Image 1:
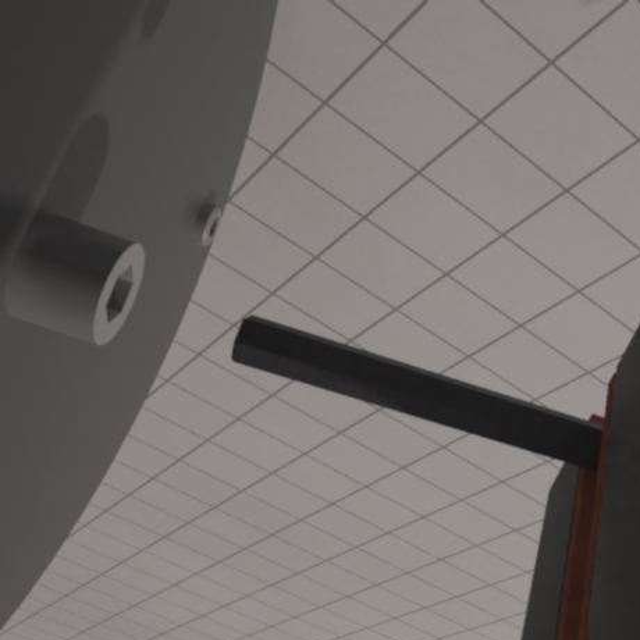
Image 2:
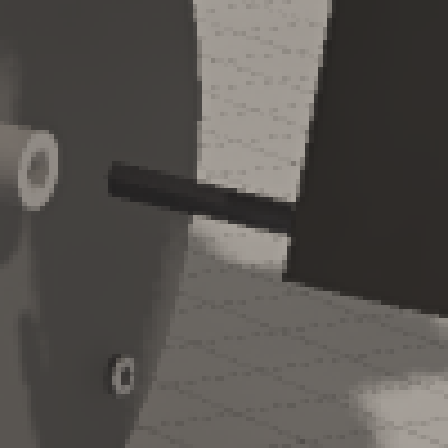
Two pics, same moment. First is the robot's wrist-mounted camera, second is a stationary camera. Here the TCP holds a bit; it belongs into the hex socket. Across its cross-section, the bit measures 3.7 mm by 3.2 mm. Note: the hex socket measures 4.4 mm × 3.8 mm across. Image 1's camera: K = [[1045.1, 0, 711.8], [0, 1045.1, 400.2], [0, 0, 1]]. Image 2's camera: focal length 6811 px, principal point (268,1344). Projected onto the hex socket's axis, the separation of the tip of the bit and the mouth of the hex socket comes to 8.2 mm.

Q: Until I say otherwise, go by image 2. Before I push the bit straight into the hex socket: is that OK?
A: Not yet. Tilt the bit's tail end 2 degrees up in the image, pivoting on its tip. Roll it 16 degrees counterclockwise, as seen from its tail end. Then guide it straight in.
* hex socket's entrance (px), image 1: (119,294)
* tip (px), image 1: (239,337)
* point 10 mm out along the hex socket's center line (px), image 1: (267,344)
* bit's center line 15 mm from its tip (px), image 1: (448,401)
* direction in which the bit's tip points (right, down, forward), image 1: [-0.92, -0.30, -0.26]
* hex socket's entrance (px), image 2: (38,170)
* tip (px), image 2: (114,179)
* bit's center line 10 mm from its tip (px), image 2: (204,199)
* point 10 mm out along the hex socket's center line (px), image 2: (128,186)
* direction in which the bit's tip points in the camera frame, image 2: [-0.87, -0.27, 0.42]
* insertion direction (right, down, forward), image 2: [-0.87, -0.23, 0.44]
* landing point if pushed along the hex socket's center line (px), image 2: (40,165)
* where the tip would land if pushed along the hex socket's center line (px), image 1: (116,295)
